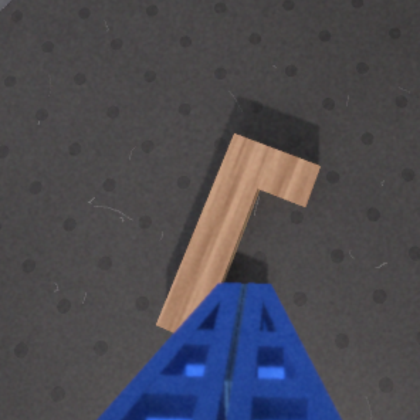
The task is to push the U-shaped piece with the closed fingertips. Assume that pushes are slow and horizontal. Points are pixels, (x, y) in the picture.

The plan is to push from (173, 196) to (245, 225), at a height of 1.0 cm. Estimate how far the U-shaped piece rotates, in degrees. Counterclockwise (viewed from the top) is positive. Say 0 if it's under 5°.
-19
